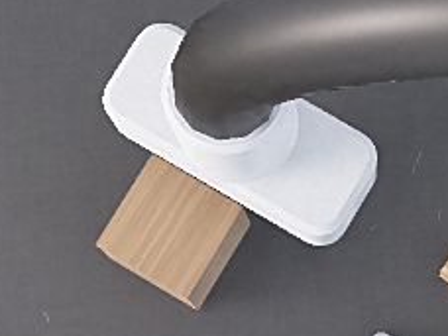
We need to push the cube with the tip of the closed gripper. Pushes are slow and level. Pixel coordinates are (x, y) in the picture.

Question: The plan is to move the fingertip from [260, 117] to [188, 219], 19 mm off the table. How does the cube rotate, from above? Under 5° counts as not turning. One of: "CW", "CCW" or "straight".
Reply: straight
